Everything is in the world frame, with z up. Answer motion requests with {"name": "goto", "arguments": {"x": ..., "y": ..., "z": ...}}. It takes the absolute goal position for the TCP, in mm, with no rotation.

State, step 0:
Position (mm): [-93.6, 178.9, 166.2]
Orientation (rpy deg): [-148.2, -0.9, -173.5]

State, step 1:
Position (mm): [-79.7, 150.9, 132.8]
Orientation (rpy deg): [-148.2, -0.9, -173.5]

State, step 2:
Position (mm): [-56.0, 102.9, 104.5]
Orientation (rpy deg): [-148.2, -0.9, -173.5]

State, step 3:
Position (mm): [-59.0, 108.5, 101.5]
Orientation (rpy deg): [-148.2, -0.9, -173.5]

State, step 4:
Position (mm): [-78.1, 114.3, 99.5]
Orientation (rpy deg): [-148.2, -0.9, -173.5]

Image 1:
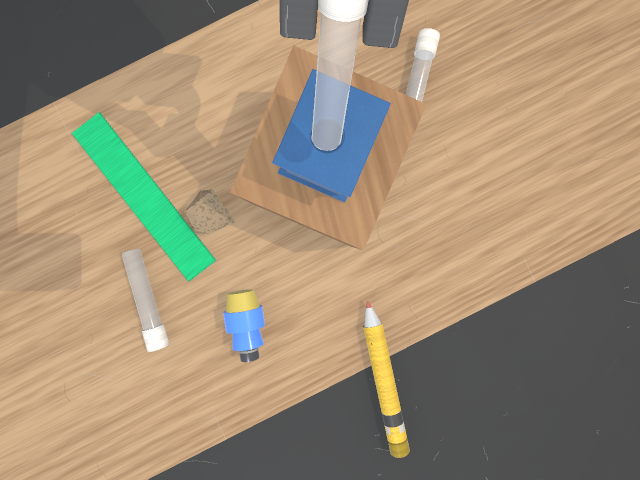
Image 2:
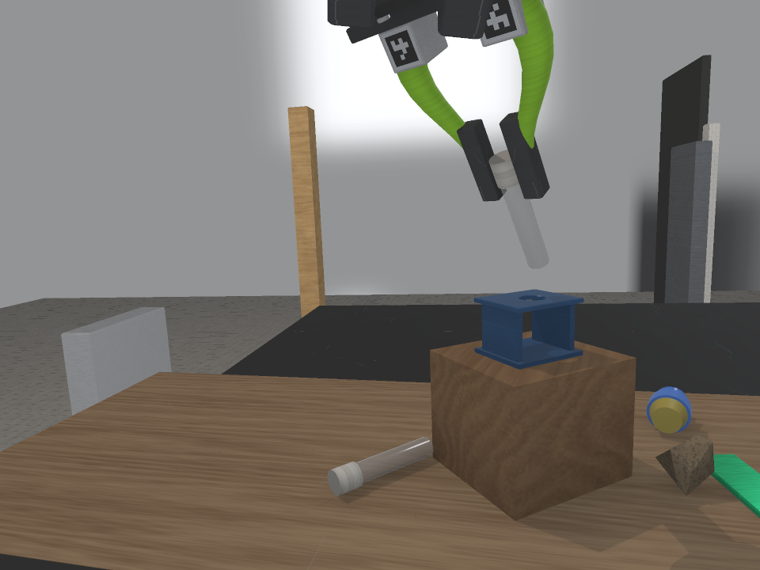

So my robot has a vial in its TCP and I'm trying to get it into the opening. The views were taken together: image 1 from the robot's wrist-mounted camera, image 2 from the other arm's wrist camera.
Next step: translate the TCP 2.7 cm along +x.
{"name": "goto", "arguments": {"x": -51.1, "y": 114.3, "z": 99.5}}
